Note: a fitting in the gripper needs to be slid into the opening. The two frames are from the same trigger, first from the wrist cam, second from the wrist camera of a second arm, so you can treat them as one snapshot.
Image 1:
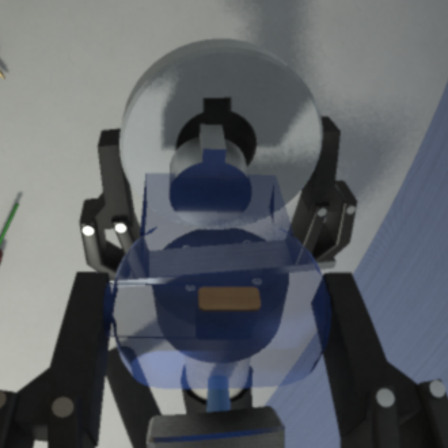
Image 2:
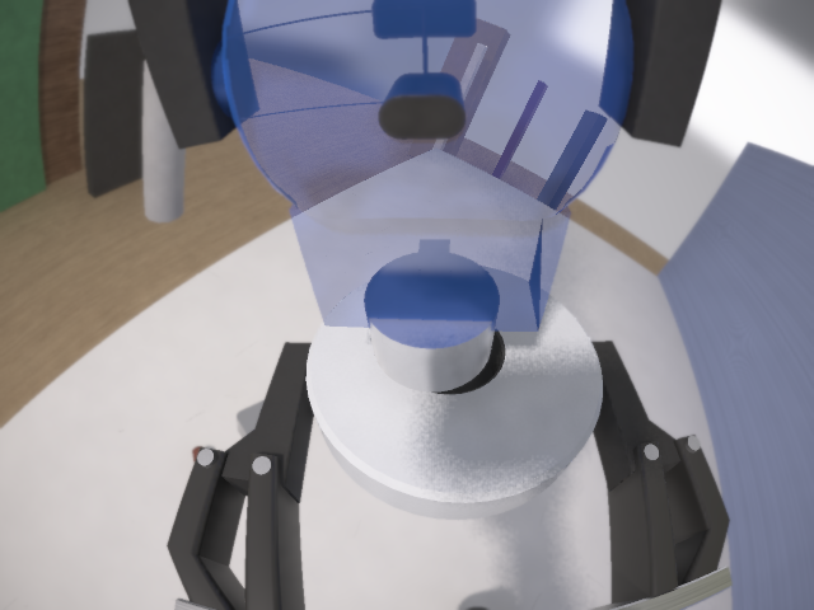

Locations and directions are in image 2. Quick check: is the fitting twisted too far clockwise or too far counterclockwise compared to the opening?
clockwise
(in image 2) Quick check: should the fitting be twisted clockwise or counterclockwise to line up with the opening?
counterclockwise
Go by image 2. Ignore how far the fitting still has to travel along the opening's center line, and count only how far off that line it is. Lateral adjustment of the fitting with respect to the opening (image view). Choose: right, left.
Right
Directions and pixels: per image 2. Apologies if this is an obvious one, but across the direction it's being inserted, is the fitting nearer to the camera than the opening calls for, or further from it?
nearer
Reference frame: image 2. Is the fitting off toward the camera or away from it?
toward
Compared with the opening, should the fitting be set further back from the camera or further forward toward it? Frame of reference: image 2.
Further back
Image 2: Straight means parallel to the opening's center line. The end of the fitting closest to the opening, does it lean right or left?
It leans right.
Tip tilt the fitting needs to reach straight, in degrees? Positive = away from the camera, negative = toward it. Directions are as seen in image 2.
-4°
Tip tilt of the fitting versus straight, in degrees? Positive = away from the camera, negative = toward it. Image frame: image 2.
+4°
